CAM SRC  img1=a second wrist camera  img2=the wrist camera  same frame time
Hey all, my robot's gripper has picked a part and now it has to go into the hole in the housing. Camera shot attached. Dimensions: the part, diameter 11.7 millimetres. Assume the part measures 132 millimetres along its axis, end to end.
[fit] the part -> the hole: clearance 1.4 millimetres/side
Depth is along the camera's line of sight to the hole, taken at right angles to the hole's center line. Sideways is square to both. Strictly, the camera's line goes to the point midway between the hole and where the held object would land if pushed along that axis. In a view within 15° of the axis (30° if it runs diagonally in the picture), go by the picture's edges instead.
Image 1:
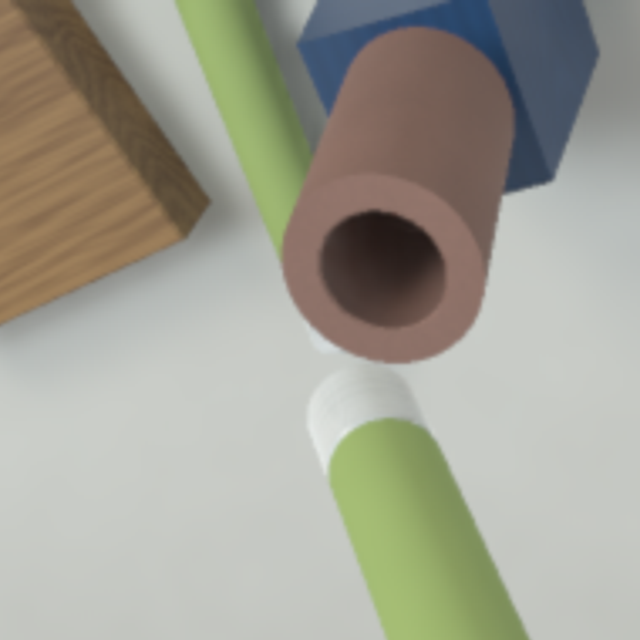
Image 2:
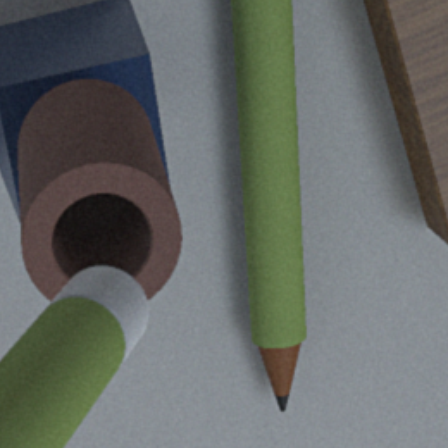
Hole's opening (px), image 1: [384, 272]
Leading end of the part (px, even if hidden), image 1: [362, 411]
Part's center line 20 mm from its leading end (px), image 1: [401, 504]
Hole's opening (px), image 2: [101, 241]
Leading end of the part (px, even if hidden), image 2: [106, 307]
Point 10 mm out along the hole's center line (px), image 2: [105, 264]
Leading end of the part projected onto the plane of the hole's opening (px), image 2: [94, 230]
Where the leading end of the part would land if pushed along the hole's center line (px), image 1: [396, 285]
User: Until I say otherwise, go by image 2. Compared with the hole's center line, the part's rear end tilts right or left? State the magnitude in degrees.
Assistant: 17° left
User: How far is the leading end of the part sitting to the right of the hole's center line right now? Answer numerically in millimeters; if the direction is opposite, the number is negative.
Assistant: -1
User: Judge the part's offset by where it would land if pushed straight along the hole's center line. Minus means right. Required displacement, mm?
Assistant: -1 mm
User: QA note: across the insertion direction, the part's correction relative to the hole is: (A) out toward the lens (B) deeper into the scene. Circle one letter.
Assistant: B
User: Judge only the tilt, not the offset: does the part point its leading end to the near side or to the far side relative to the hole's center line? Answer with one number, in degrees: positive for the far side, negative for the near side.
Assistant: 5
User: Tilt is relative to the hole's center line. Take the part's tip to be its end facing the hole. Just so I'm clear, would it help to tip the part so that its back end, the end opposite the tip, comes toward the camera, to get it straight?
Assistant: No
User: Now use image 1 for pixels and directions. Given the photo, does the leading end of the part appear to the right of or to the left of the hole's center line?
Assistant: Right
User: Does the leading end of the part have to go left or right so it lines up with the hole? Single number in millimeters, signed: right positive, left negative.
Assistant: -2
